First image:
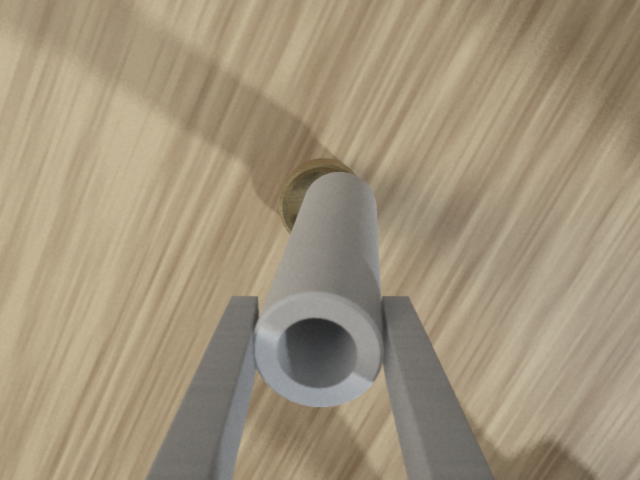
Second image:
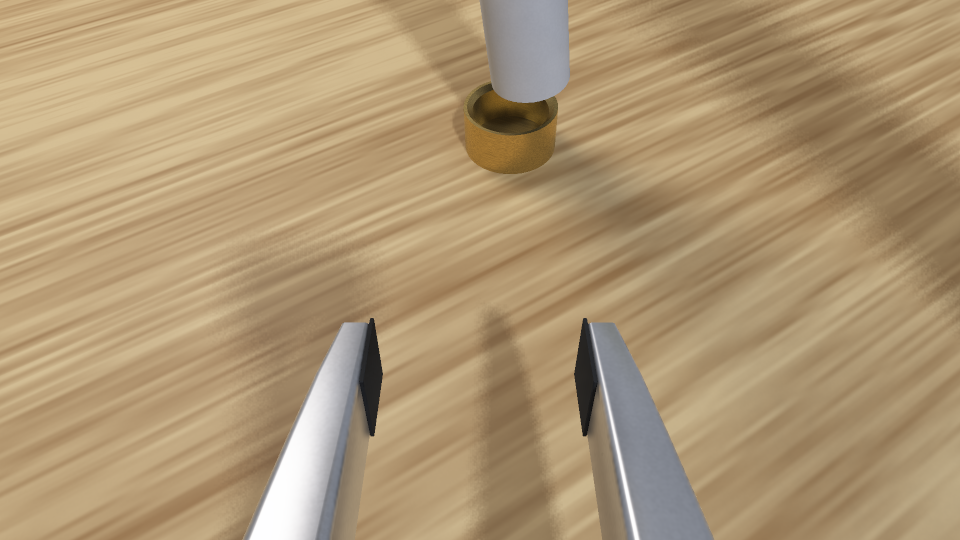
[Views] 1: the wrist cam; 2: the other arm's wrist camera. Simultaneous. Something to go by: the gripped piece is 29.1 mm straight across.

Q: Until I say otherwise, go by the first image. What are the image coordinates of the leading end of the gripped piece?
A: x=339, y=207
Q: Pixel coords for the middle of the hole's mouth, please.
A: x=322, y=207
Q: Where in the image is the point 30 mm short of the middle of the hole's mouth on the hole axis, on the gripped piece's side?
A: x=323, y=224
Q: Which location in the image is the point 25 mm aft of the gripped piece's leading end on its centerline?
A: x=336, y=228
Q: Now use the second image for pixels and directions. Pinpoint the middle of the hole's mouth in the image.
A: x=510, y=105
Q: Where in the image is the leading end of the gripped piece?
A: x=530, y=77
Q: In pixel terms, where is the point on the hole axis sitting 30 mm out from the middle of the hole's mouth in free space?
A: x=512, y=33
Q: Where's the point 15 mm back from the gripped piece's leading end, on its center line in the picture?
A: x=527, y=41
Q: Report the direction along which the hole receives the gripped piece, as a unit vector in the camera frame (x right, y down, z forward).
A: [0.02, 0.64, 0.77]
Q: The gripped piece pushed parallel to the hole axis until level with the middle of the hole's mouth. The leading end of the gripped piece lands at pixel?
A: x=529, y=107
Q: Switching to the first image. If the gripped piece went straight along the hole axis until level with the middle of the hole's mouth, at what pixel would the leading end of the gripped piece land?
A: x=338, y=201
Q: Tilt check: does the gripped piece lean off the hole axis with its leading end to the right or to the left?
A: Right
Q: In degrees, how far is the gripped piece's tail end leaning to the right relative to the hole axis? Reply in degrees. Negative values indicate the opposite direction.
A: -4.5
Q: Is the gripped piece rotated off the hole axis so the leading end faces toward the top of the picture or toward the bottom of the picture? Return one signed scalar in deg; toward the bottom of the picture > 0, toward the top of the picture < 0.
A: -5.1
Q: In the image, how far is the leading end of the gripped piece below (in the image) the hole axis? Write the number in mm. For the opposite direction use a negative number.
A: -3
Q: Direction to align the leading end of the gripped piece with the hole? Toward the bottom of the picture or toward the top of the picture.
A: Down
